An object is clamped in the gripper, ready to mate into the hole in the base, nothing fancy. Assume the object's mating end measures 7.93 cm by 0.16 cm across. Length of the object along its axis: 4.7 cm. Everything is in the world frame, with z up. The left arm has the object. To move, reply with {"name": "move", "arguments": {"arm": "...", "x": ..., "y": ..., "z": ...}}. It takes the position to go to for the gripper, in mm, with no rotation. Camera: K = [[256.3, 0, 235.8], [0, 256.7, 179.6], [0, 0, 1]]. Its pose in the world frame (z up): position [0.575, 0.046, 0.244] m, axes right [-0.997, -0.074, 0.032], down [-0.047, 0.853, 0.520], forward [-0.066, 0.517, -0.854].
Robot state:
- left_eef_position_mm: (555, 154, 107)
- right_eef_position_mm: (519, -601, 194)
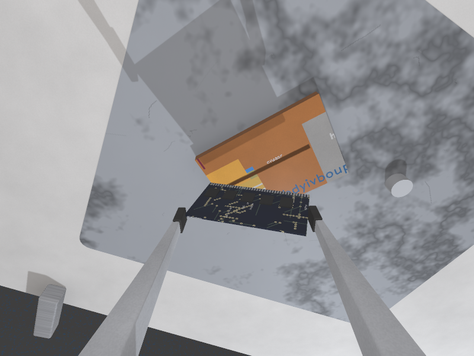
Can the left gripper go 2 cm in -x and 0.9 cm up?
{"name": "move", "arguments": {"arm": "left", "x": 535, "y": 154, "z": 116}}

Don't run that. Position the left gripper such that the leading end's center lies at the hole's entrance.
{"name": "move", "arguments": {"arm": "left", "x": 548, "y": 147, "z": 85}}
